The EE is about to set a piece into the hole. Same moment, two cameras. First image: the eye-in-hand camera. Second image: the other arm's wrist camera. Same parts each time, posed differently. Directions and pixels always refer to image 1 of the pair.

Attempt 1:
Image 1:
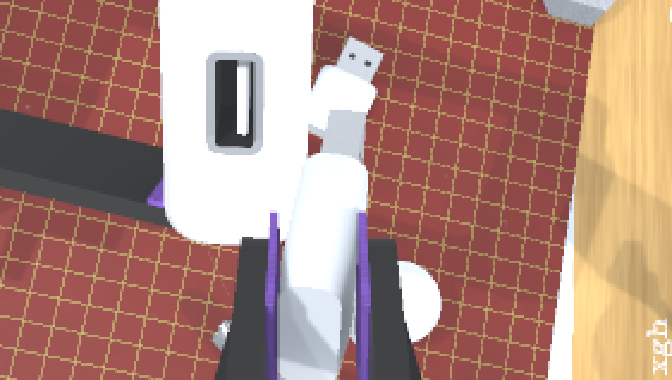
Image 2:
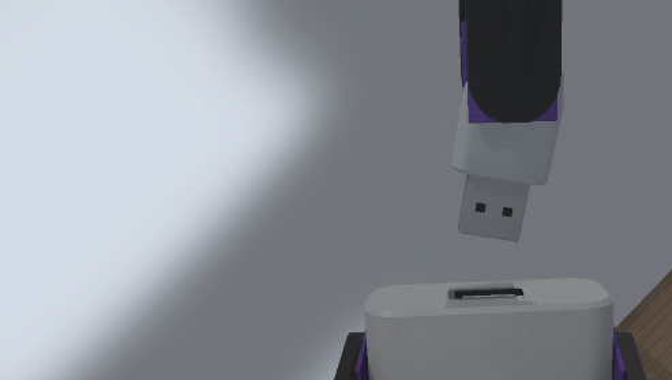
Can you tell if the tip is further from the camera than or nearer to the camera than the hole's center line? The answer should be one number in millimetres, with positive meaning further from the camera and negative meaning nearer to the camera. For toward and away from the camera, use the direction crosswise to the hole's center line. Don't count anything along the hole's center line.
1.0
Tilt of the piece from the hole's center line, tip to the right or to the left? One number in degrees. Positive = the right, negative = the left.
7.4
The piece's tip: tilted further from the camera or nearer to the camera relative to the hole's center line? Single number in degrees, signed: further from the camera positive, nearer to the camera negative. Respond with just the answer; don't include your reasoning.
-11.2
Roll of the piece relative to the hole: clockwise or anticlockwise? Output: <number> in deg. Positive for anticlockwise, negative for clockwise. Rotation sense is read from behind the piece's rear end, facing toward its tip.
-0.3
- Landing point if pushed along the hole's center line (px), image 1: [344, 115]
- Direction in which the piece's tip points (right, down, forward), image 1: [0.14, -0.69, 0.71]
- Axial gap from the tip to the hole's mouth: 8.2 mm

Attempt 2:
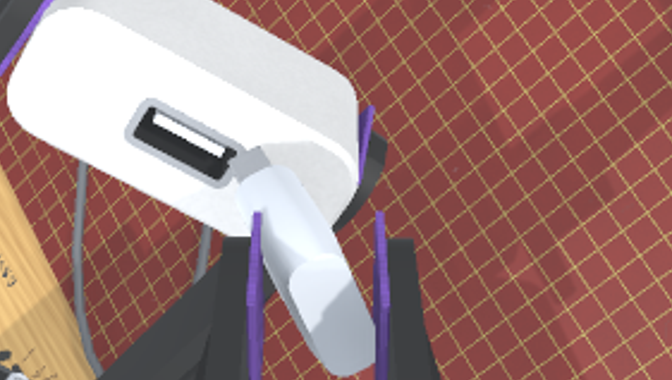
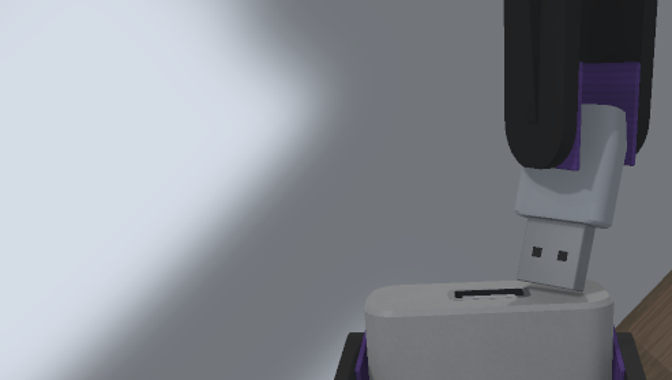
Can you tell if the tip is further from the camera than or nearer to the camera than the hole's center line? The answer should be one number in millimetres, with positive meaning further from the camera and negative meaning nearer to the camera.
4.4
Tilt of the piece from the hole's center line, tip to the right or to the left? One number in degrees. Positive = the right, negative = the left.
-16.4
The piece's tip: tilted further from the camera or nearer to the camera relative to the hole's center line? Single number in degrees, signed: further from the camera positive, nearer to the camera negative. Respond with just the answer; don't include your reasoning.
7.5
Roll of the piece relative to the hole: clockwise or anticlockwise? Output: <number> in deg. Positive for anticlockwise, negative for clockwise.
-37.8
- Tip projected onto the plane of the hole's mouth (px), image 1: [261, 186]
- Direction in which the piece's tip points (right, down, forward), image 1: [-0.29, -0.45, 0.85]
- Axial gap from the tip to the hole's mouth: 1.0 mm
